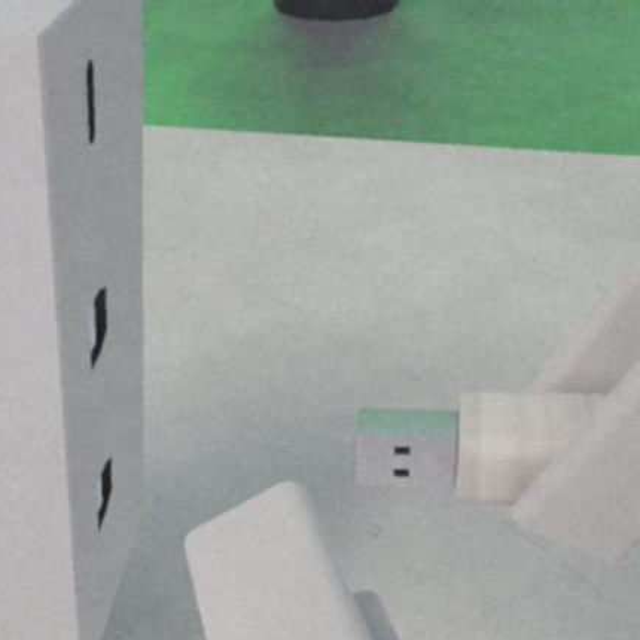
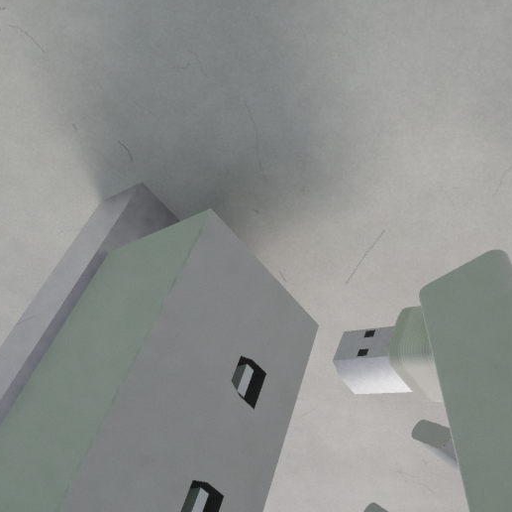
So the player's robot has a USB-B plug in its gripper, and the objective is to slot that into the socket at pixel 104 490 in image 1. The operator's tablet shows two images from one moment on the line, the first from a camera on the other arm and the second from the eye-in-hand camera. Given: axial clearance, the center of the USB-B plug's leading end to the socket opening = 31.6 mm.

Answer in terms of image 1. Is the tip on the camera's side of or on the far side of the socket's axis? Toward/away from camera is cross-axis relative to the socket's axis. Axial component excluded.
far side
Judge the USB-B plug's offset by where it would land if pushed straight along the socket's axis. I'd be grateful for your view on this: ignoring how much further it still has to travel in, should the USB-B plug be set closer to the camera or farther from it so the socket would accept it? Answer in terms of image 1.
closer
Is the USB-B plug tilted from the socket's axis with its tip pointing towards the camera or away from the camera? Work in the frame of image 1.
away
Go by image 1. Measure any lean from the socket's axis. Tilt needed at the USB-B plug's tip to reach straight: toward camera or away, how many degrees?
Toward, 6°
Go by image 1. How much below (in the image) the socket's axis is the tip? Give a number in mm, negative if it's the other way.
-11.0
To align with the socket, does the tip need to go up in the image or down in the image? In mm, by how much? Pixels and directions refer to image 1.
down, 11.0 mm
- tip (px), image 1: (355, 442)
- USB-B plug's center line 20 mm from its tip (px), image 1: (529, 448)
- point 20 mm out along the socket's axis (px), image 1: (252, 512)
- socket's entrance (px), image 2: (248, 379)
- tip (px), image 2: (349, 359)
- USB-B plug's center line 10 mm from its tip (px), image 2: (401, 355)
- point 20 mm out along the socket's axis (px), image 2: (329, 360)
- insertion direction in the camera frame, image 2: [-0.79, 0.29, 0.54]
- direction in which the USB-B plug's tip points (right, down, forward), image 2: [-0.76, 0.18, 0.62]
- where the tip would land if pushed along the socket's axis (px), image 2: (210, 391)
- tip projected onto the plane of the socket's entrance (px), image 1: (116, 411)
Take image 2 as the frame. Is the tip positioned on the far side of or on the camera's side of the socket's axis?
camera's side
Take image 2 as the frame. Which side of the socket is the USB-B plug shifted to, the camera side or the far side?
The camera side, 11.0 mm.
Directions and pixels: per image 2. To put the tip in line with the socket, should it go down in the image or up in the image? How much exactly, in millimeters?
up, 0.6 mm
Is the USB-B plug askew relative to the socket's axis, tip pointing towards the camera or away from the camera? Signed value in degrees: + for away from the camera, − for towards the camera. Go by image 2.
4
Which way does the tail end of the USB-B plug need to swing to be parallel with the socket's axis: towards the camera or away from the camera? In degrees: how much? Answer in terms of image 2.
away, 4 degrees
